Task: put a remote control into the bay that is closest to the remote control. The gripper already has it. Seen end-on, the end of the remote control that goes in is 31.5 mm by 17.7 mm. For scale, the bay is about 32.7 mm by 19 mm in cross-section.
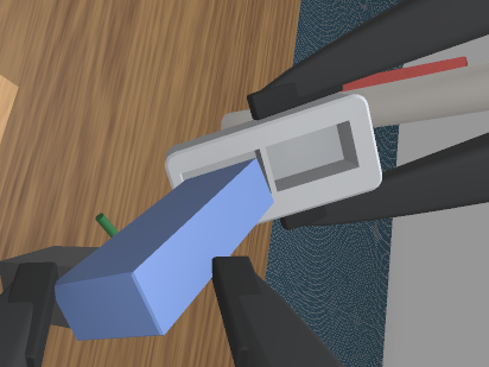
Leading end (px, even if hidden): (228, 189)
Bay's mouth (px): (225, 183)
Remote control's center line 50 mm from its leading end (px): (164, 251)
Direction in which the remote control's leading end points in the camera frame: [0.52, -0.42, 0.74]

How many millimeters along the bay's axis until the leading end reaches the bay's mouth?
Can't tell exactly from nearly end-on: roughly 6 to 27 mm. A look from the side would help.
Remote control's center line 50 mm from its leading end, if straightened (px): (248, 231)

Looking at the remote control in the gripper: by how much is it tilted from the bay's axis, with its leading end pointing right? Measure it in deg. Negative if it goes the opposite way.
29

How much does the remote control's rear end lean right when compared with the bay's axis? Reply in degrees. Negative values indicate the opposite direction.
-29

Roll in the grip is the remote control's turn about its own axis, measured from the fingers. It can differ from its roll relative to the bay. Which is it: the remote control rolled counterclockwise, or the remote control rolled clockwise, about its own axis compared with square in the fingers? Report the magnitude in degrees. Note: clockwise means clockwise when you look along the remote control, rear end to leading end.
Counterclockwise, 28 deg

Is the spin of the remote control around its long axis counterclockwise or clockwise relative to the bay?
Counterclockwise

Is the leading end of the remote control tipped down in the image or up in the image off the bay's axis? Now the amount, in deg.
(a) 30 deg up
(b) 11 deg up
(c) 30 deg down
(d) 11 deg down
b

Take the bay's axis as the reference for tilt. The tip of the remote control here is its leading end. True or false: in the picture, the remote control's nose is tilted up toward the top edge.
True

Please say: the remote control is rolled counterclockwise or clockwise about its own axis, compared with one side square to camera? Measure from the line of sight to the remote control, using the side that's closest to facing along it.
Clockwise
